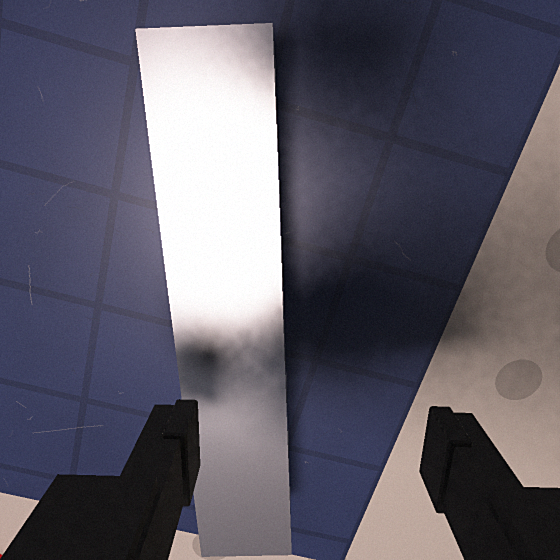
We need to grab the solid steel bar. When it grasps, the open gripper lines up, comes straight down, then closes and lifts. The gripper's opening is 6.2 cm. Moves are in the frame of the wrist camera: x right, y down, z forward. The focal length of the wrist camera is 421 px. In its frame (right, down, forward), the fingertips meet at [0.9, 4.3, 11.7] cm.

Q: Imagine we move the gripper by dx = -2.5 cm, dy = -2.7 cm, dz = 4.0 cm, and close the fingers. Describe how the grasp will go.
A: It's held firmly, and lifts cleanly.
